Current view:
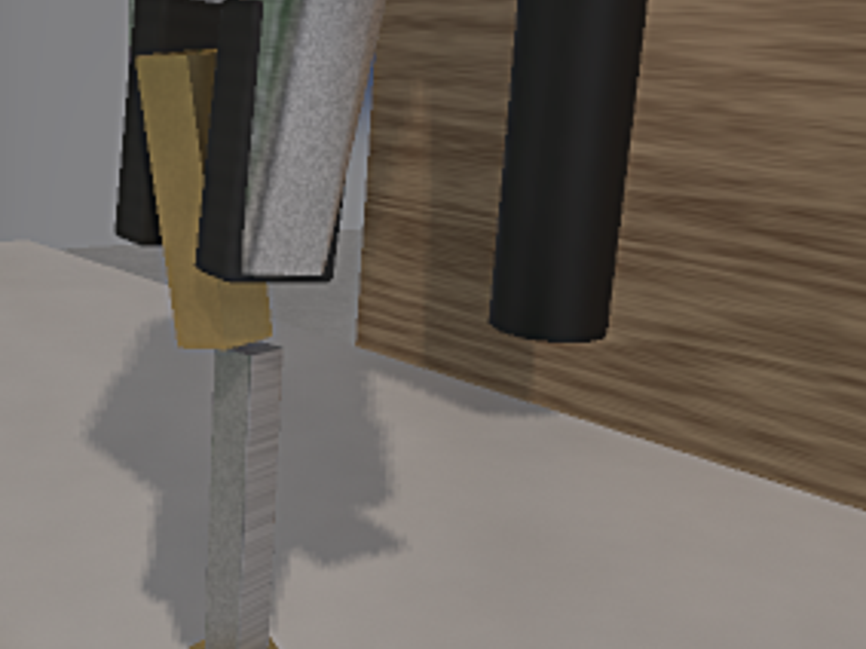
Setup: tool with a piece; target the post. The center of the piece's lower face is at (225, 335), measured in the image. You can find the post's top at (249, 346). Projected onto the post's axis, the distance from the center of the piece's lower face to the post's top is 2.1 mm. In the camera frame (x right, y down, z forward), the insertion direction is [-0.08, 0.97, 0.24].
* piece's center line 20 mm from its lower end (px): (204, 173)
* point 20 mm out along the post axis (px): (256, 189)
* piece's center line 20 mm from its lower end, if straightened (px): (231, 172)
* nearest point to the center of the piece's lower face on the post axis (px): (250, 330)
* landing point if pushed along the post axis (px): (225, 351)

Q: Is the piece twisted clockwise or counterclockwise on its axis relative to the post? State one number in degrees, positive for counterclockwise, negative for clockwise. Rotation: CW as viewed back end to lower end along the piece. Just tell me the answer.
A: -16

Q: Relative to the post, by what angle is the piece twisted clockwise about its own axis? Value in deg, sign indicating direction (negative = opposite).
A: +16

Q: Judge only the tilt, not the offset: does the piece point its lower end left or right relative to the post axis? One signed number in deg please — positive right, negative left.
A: +9

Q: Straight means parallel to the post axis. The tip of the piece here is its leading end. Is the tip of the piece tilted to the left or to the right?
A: The tip is tilted to the right.
